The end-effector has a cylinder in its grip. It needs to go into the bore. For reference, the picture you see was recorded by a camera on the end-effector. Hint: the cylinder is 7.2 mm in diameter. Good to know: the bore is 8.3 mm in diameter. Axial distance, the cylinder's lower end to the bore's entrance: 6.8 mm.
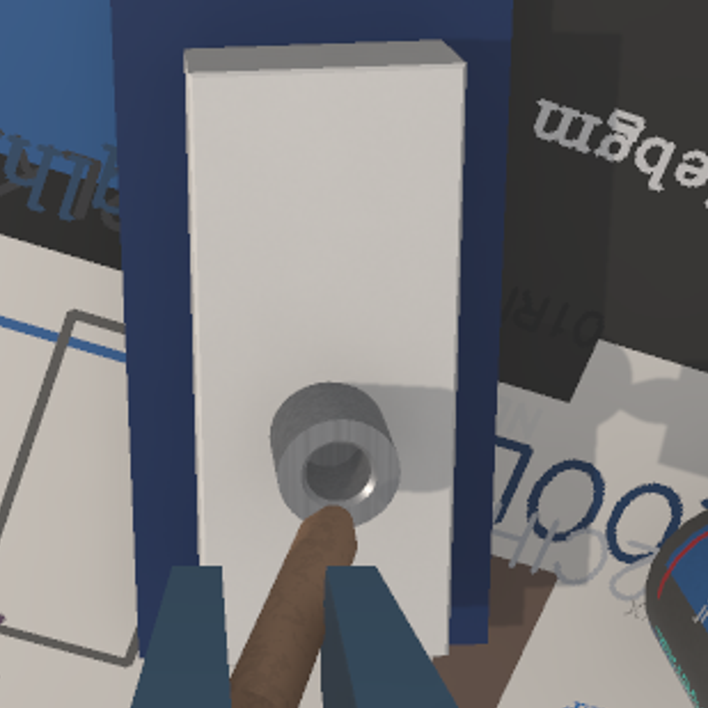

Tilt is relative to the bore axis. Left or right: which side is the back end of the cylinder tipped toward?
Left
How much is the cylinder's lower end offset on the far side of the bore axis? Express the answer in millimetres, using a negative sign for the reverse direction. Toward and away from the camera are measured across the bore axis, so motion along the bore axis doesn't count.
2
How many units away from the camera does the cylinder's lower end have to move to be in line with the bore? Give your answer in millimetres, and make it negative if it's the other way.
-2
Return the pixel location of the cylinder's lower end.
(335, 520)
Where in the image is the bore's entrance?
(339, 475)
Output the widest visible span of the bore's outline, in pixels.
66 px
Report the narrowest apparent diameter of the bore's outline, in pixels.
58 px
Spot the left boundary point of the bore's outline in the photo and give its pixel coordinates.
(307, 483)
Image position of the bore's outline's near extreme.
(331, 446)
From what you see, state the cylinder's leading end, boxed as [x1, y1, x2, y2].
[318, 504, 353, 536]
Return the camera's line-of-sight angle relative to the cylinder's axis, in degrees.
36°
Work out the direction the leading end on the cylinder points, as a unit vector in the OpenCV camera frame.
[0.35, -0.25, 0.90]
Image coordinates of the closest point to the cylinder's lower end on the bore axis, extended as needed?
(347, 506)
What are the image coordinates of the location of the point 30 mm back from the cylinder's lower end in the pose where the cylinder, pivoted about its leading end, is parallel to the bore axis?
(382, 699)
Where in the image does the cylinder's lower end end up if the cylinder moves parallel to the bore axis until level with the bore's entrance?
(327, 489)
